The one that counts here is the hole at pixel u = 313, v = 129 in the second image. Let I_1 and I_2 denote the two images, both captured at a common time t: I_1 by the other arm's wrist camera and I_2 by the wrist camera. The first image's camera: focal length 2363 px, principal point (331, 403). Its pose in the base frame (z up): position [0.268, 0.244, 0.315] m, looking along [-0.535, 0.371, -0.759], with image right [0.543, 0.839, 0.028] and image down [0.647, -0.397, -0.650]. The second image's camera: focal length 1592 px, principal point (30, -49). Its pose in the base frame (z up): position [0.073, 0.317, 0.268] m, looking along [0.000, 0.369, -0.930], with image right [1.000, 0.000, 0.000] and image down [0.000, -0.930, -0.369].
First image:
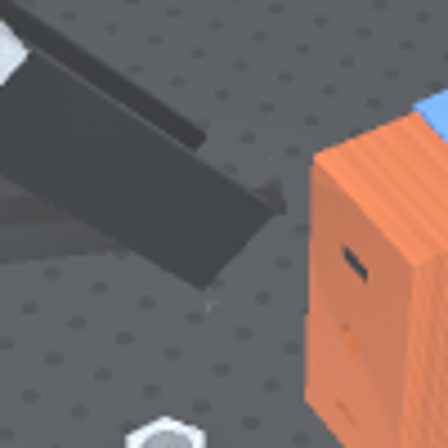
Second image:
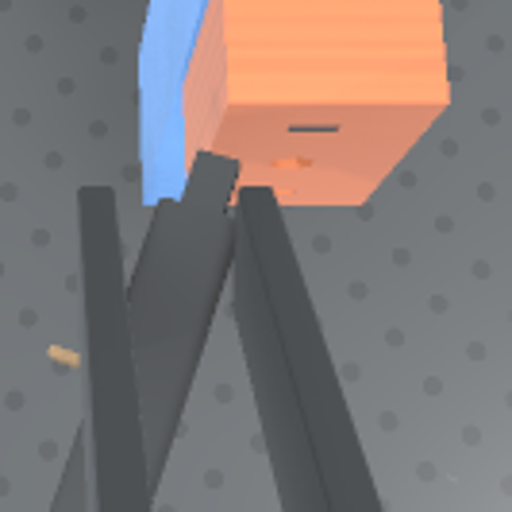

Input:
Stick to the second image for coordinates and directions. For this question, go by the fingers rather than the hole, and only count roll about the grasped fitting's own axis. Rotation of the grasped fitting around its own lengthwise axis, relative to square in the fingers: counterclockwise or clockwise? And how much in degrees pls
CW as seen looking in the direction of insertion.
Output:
Unclear from this view: probably between 5° clockwise and 32° counterclockwise. I'd look again from closer, or from another side.

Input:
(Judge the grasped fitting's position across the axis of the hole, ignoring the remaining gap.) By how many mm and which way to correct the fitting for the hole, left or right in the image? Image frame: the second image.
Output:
9.7 mm right

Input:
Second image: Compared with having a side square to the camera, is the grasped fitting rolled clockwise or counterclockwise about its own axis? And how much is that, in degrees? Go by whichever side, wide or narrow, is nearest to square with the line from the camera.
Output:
Unclear from this view: probably between 4° clockwise and 37° counterclockwise. I'd look again from closer, or from another side.

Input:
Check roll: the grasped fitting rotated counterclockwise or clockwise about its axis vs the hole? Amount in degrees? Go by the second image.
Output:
Can't tell exactly from this view: probably between 2° clockwise and 35° counterclockwise. A closer look or another angle would help.

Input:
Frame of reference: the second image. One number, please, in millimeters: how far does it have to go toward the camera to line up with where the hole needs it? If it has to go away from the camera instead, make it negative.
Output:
-5.7 mm

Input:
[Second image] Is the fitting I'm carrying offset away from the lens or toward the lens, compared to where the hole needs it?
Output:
It's offset toward the lens.

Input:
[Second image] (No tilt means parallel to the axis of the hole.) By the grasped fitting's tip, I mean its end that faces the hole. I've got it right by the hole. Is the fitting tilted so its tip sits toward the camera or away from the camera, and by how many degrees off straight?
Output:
Tip away from the camera, 5°

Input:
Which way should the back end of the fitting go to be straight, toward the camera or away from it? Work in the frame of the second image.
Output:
Away from the camera, by 5°.

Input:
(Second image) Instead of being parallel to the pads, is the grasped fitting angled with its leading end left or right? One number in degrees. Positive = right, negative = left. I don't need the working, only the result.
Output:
21

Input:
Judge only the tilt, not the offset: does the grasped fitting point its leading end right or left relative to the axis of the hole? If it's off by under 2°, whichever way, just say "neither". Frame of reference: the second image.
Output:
right

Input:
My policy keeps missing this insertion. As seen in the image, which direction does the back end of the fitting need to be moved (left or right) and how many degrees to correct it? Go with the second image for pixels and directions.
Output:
Right, 20 degrees
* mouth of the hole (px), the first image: (354, 263)
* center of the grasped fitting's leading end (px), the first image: (282, 200)
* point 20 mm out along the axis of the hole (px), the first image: (215, 325)
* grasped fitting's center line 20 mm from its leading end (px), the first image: (122, 217)
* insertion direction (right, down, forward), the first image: [0.84, -0.40, 0.37]
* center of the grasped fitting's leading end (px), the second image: (220, 157)
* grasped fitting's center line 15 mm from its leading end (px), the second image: (172, 296)
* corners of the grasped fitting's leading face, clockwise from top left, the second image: (198, 148), (240, 160), (241, 166), (199, 153)
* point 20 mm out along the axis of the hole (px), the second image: (326, 323)
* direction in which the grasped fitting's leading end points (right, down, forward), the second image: [0.35, -0.86, 0.37]
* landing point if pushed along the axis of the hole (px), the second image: (218, 118)
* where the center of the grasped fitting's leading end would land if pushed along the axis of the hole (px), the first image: (309, 188)
